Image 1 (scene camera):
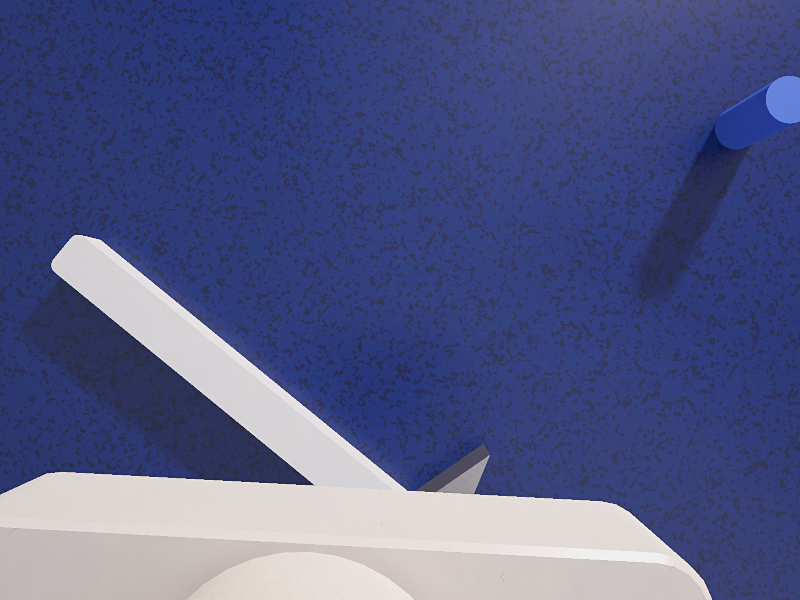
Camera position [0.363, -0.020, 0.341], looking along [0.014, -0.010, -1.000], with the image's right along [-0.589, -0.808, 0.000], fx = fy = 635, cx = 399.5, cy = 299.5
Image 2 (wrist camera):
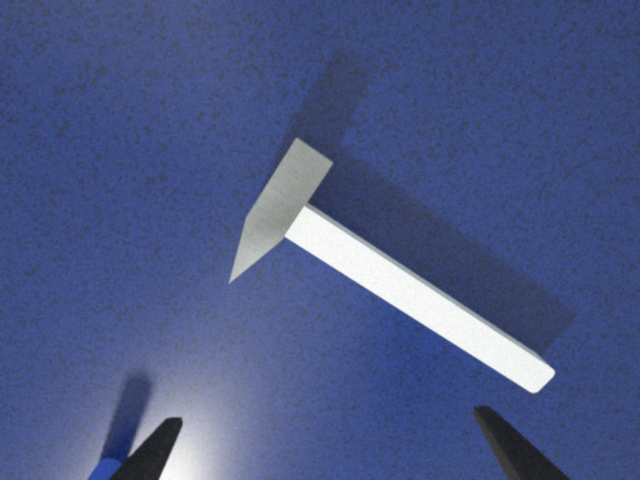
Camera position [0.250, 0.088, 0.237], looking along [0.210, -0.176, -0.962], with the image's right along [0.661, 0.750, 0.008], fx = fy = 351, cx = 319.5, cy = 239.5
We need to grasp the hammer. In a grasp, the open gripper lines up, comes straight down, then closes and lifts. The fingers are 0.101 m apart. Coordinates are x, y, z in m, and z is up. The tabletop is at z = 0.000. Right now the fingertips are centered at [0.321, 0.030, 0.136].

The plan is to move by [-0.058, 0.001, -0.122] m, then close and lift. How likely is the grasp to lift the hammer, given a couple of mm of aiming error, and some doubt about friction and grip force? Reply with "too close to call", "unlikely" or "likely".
too close to call

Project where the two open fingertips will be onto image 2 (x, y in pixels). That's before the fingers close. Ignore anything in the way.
[186, 220] and [342, 213]

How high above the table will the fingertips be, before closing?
0.014 m
